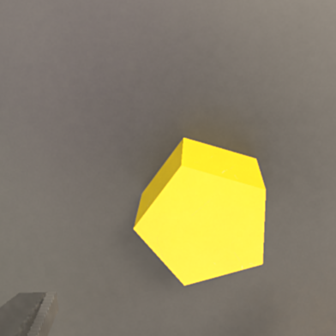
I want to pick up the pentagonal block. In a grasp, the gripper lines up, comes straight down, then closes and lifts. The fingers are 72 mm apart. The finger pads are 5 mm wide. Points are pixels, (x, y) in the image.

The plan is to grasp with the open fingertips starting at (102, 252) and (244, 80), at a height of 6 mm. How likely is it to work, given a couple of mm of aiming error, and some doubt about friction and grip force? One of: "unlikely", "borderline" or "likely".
borderline
